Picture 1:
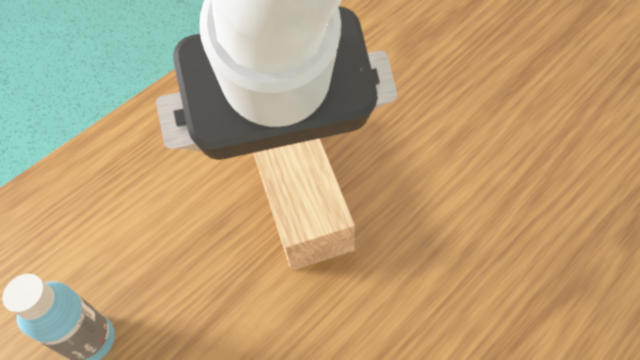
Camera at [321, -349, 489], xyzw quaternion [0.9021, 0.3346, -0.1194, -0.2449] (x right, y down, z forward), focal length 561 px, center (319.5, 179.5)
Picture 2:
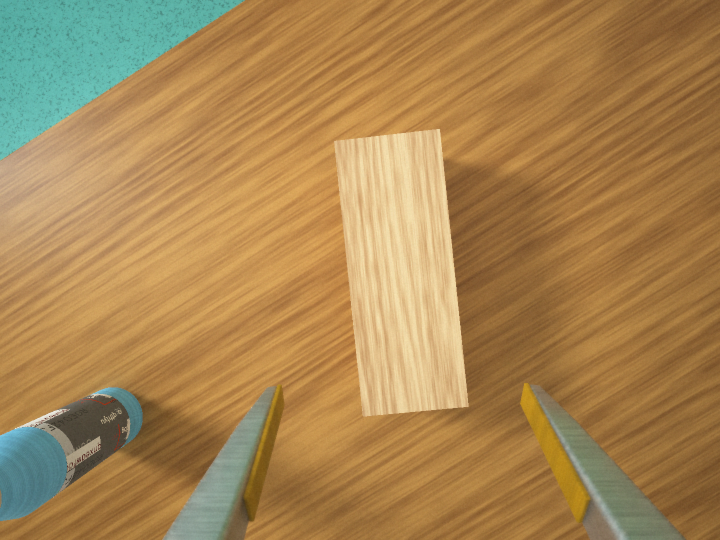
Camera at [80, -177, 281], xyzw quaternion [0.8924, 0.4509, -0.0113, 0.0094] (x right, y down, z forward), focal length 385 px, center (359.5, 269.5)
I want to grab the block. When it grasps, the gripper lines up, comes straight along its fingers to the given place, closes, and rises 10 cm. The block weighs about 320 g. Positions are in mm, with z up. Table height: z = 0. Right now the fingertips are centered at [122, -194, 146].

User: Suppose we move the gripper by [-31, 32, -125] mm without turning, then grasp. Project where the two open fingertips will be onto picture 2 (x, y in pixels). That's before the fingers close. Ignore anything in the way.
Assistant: [335, 268] and [459, 266]

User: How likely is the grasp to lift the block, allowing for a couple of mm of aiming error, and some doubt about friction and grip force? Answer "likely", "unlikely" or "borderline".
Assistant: likely

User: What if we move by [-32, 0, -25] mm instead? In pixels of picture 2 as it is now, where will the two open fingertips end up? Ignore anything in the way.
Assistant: [252, 312] and [452, 309]

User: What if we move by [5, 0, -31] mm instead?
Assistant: [307, 380] and [500, 379]
